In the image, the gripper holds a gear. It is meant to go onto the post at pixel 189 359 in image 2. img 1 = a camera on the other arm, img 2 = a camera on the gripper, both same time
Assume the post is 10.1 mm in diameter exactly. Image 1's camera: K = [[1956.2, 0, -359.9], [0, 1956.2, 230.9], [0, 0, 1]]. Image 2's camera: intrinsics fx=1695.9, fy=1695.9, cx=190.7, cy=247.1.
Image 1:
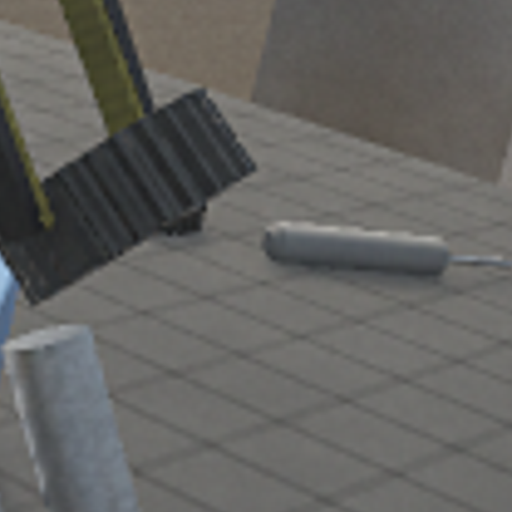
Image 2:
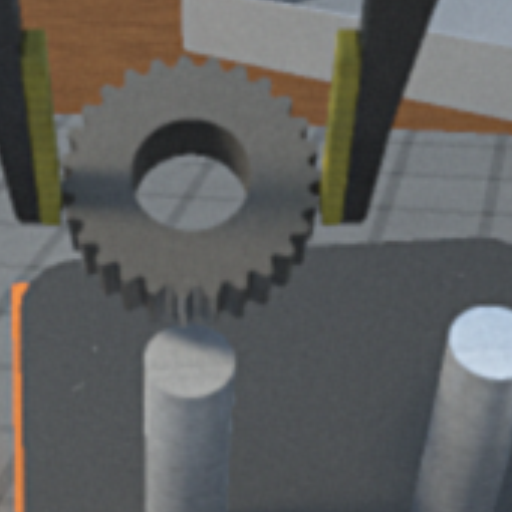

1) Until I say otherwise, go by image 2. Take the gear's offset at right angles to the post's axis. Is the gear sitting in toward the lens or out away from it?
out

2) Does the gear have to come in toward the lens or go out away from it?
in

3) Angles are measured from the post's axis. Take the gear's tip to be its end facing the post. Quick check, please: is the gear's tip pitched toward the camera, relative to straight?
No
